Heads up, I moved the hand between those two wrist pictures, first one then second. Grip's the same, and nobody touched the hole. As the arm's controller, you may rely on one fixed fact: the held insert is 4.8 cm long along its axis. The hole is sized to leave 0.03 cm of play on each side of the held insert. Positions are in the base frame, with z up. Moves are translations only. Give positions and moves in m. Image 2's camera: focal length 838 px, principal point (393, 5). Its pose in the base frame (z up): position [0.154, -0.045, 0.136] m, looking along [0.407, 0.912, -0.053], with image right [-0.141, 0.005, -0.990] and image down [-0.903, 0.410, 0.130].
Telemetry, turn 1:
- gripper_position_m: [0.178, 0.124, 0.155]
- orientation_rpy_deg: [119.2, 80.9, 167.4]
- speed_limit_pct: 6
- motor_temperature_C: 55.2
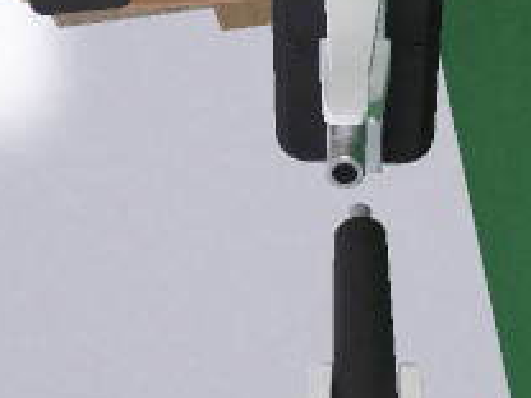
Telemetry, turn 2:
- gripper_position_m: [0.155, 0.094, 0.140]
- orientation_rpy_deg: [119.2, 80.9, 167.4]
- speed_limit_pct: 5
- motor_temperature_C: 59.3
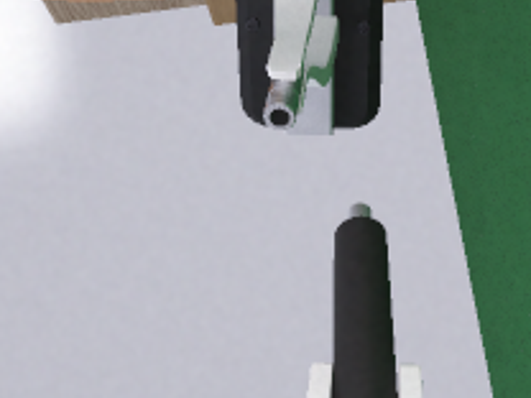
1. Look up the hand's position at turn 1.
[0.178, 0.124, 0.155]

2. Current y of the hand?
0.094
